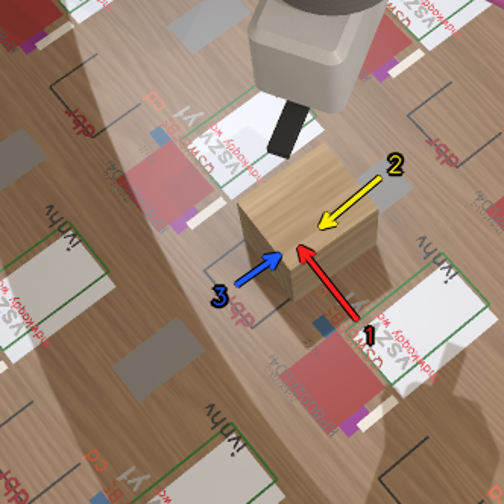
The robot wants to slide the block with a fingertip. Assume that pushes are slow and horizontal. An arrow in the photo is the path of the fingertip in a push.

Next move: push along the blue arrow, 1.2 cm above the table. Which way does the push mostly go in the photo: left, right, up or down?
right

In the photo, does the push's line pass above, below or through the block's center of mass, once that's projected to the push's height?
Through it

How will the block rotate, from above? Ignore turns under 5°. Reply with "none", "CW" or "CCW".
none
